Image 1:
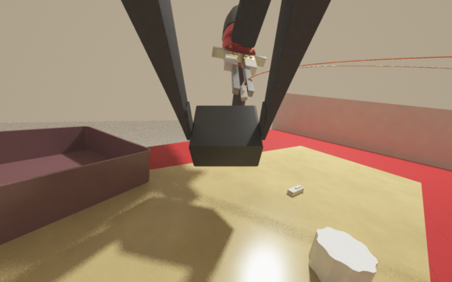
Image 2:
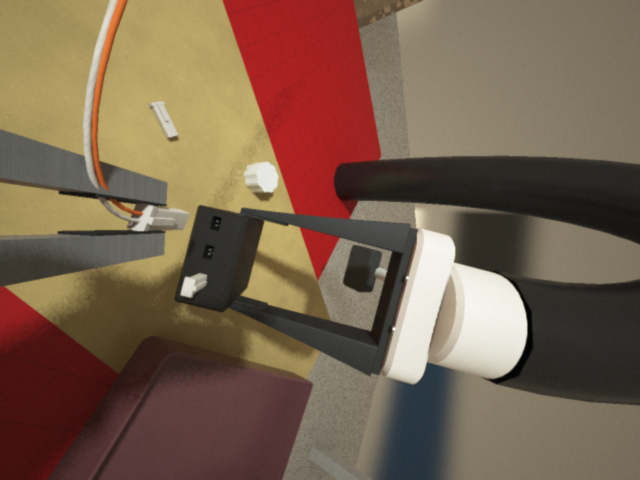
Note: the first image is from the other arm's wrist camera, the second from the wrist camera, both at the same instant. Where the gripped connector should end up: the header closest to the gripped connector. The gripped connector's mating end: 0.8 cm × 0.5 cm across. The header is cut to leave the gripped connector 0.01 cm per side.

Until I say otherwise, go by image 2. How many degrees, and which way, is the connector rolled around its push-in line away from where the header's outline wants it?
7.7° clockwise.

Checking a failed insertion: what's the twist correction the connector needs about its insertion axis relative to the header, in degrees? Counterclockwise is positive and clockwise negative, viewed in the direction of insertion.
7.7°

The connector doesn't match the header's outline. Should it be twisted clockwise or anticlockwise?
anticlockwise

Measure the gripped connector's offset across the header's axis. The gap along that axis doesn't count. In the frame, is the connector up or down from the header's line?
It's up from the line in the frame.

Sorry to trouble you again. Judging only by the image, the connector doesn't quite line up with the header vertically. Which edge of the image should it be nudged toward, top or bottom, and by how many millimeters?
Bottom, 1.0 mm

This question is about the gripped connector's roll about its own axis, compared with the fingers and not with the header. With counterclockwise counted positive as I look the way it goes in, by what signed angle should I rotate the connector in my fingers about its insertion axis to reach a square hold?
19.0°

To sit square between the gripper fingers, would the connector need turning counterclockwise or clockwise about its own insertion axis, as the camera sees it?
Counterclockwise

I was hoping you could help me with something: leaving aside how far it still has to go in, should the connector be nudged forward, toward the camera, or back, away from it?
forward
